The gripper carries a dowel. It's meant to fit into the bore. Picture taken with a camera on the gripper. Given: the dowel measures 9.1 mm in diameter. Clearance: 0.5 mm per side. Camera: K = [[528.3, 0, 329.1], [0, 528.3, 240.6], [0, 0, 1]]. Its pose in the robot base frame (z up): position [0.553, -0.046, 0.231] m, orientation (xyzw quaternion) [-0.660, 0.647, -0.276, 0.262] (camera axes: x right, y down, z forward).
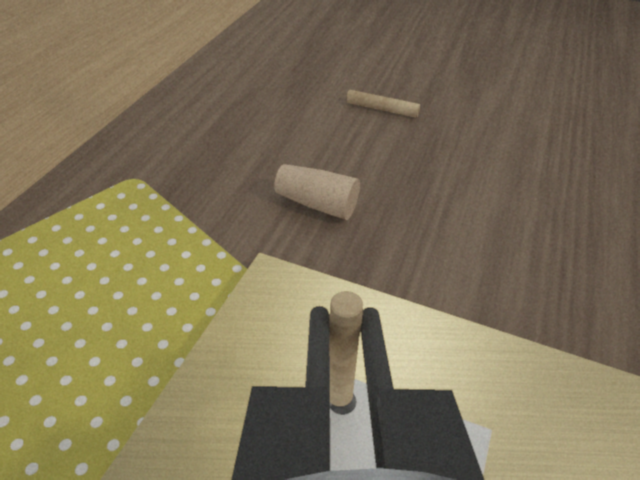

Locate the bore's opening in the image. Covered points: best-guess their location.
(342, 401)
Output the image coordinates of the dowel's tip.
(339, 394)
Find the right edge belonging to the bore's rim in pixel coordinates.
(356, 402)
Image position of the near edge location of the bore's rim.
(341, 414)
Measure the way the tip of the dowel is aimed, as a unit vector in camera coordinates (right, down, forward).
[-0.03, 0.70, 0.71]
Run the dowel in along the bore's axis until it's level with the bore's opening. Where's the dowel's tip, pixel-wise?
(339, 400)
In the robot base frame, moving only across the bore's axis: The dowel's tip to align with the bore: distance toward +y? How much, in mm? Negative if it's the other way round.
-1.0
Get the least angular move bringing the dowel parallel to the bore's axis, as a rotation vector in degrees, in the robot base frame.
[0, 0, 0]
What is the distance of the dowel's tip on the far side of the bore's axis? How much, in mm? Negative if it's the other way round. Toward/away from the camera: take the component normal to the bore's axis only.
0.3
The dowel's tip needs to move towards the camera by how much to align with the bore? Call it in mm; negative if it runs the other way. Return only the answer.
0.3
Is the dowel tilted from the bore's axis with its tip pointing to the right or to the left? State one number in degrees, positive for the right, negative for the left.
0.0
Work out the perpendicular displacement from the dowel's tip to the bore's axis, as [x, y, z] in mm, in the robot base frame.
[-0.4, -1.0, 0.0]
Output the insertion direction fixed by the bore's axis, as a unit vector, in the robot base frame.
[0.00, 0.00, -1.00]
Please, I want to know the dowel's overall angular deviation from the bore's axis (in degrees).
0.0°
